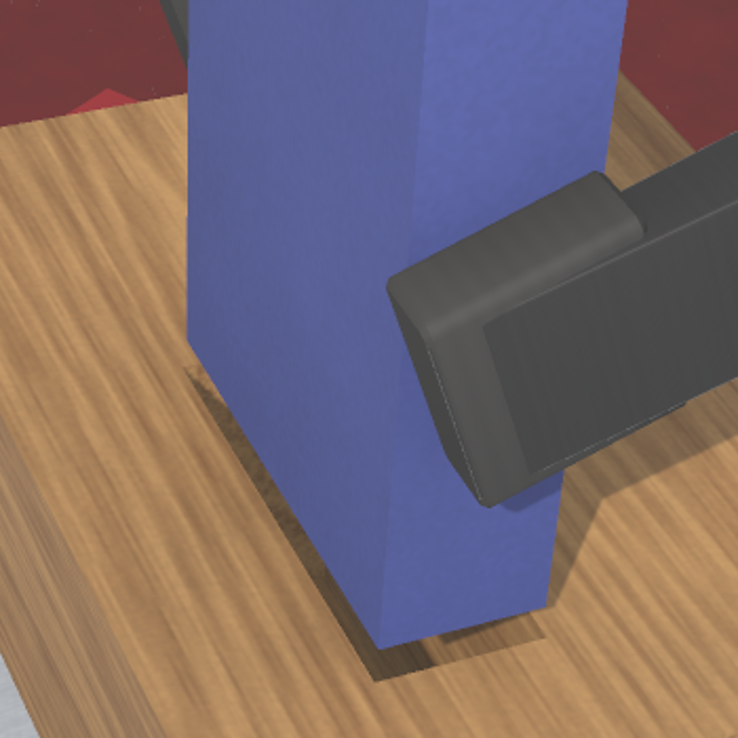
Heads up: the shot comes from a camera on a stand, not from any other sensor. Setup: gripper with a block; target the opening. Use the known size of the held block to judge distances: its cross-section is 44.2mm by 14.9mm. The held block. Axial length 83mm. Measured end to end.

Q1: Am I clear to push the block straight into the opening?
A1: Yes. It's lined up and straight, so slide it straight in.
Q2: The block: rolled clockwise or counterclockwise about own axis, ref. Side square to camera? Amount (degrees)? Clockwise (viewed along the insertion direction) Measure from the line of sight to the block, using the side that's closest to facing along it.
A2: counterclockwise, 25°
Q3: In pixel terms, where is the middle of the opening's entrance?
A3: [354, 494]
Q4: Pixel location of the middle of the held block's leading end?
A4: [355, 473]
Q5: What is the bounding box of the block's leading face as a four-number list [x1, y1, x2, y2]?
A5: [198, 323, 529, 648]
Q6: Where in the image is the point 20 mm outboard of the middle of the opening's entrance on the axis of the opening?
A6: [366, 307]
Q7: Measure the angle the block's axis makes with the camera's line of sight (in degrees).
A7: 51°
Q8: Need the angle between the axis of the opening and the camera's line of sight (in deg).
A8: 50°
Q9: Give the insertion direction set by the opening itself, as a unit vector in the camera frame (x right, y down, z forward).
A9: [-0.04, 0.74, 0.68]
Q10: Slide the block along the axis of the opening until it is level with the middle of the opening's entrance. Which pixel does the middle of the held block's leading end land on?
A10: [354, 495]
